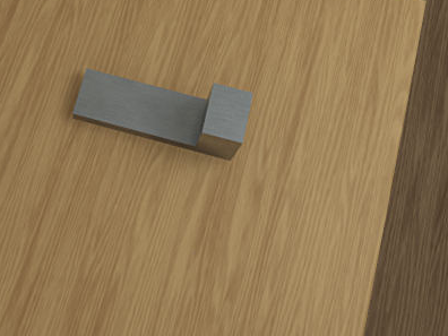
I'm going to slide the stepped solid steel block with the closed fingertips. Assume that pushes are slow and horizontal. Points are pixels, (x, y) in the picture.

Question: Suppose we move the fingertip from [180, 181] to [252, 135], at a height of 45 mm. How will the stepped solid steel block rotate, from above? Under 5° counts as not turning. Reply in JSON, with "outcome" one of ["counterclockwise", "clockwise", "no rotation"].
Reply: {"outcome": "counterclockwise"}
